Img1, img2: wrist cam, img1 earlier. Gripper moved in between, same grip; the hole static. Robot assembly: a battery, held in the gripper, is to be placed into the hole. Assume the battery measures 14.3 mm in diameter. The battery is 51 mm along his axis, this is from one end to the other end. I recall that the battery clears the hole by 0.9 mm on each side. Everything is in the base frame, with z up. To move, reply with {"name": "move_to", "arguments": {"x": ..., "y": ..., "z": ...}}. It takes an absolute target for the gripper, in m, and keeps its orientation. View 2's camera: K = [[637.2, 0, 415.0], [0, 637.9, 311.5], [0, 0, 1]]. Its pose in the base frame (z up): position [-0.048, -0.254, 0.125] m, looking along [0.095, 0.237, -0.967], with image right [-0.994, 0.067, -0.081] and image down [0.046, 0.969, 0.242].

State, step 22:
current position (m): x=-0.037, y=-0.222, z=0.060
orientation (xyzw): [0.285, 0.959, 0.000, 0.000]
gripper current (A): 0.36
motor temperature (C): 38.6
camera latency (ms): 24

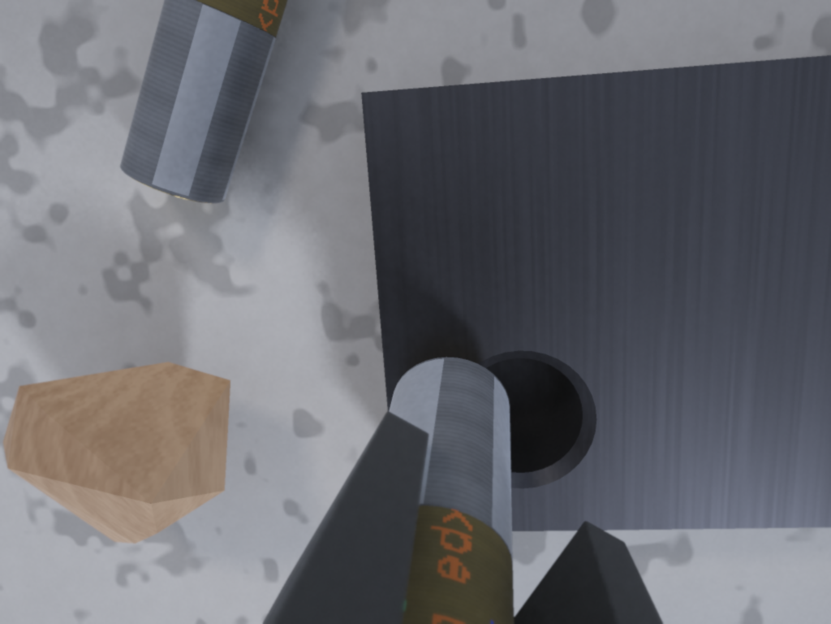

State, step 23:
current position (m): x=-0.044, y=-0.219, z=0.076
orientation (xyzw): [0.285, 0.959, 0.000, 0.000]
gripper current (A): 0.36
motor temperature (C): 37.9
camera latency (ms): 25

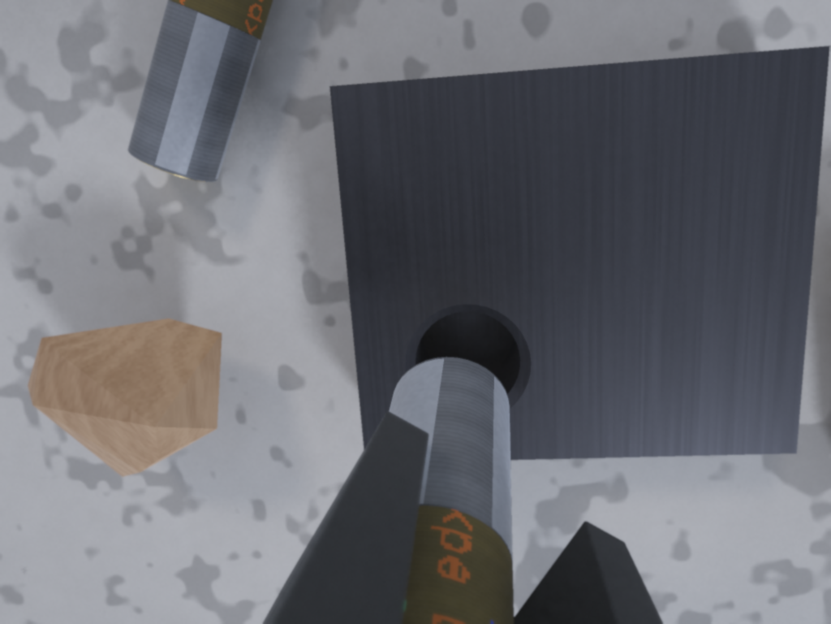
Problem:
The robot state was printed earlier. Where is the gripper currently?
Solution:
x=-0.044, y=-0.219, z=0.076
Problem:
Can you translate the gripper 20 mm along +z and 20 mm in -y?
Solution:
{"name": "move_to", "arguments": {"x": -0.044, "y": -0.239, "z": 0.096}}
